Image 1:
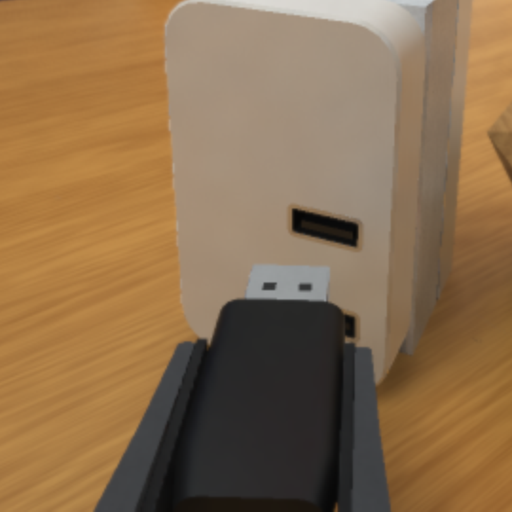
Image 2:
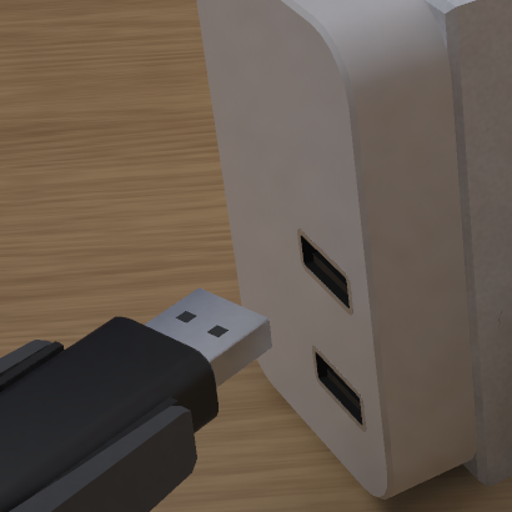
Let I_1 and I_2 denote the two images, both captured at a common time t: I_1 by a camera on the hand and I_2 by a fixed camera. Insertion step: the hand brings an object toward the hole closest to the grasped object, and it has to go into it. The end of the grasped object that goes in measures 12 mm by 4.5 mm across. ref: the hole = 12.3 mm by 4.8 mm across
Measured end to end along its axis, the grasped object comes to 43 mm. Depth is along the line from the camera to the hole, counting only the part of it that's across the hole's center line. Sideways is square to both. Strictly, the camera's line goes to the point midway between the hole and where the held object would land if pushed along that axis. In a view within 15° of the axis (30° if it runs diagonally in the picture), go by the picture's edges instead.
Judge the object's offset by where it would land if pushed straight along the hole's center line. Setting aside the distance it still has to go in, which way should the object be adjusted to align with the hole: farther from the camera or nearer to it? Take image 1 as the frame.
Nearer
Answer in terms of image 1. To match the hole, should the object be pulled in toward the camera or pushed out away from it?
Pulled in
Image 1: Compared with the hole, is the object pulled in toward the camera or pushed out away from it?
Pushed out
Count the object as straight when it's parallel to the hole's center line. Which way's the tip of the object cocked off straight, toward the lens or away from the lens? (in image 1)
Away
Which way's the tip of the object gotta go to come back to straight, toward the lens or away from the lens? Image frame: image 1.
Toward
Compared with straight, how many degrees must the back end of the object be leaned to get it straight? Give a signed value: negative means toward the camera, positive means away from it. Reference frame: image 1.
+13°
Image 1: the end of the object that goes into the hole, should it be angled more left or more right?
right
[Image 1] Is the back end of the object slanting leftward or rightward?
It slants rightward.
